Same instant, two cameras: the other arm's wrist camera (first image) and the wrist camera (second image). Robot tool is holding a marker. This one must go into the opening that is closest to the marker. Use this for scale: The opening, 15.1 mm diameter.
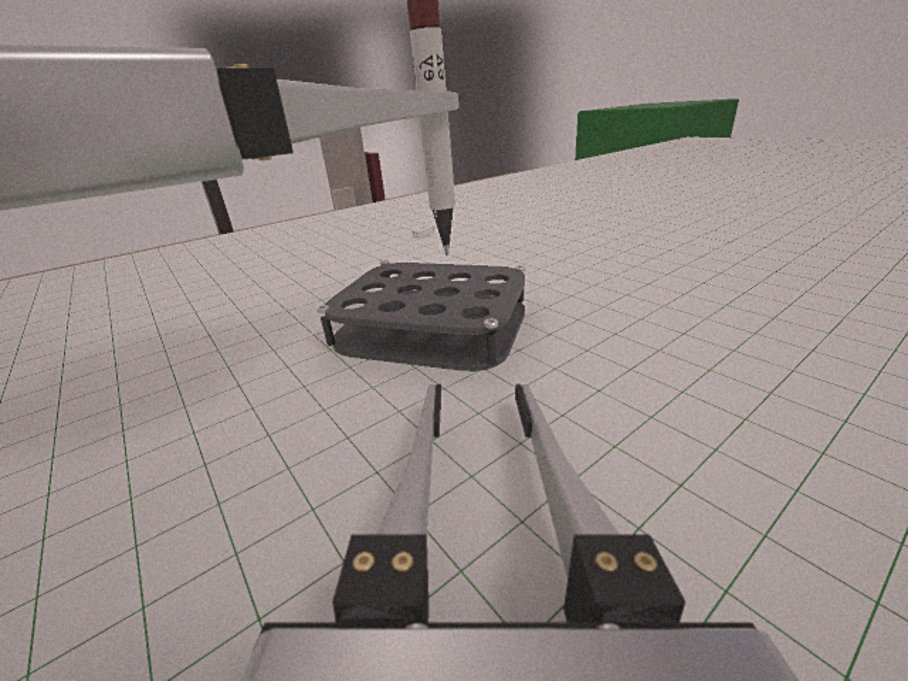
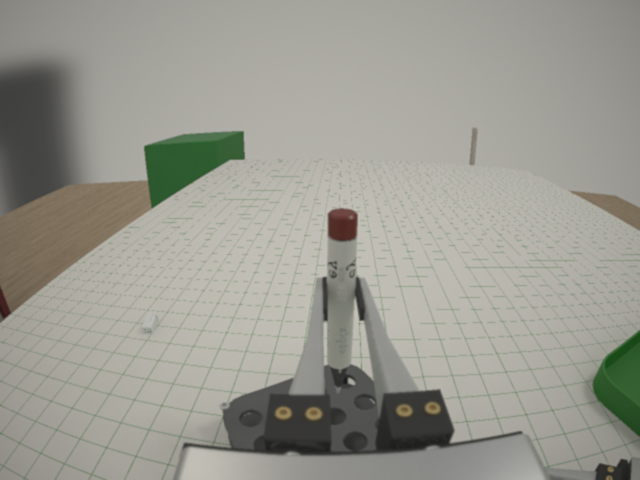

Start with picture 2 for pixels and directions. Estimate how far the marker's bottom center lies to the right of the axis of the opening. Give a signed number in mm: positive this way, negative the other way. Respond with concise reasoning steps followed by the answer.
Bottom at [338, 392], opening at [334, 415]
Gap along the axis ≈ 21.5 mm
Pushed straight in, it lands at [337, 414]
Its miss has a component of 2.6 px right
Scale that way ≈ 1.55 px/mm
Offset = 2.6 / 1.55 = 1.7 mm
Answer: 1.7
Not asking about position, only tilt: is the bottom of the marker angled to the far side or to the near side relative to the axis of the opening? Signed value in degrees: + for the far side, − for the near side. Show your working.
If it were straight, the marker would be seen about 43° from end-on
It's seen about 43° from end-on
Its rear end leans 43 - 43 = 0°
Answer: 0
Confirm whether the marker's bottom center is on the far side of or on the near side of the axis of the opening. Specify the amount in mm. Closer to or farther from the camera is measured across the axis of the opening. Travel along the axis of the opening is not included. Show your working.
Picture 2: bottom at [338, 392], opening at [334, 415]
Picture 1: bottom at [447, 255], opening at [446, 291]
Let g be the gap along the axis, d the offset away from picture 2's camera, and s the offset to the right in picture 2
s ≈ 1.7 mm
In picture 2 it looks 14.6 mm out along the axis: 0.64 g + 0.77 d = 14.6
In picture 1 it looks 19.6 mm out along the axis: 0.92 g + 0.22 d - 0.31 s = 19.6
Solving: g = 21.6 mm, d = 1.0 mm
Answer: 1.0 mm to the far side
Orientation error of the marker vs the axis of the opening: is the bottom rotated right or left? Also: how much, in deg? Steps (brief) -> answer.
Bottom at [338, 392]
50 mm back along its center line: [340, 328]
If it were straight, that would be at [340, 327]
The difference has a component of 0.4 px left
At about 1.89 px/mm, that's 0.4 / 1.89 = 0.2 mm
Its rear end leans asin(0.2 / 50) = 0° that way
Answer: 0 degrees
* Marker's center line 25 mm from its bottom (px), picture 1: [442, 210]
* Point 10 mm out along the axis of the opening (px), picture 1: [445, 275]
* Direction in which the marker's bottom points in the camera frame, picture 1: [0.09, 0.87, 0.49]
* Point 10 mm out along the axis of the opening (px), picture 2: [334, 405]
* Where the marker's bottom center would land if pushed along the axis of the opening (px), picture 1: [450, 291]
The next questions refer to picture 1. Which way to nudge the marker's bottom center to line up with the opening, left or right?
Left
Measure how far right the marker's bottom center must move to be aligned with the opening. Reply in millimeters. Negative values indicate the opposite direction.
-1.9
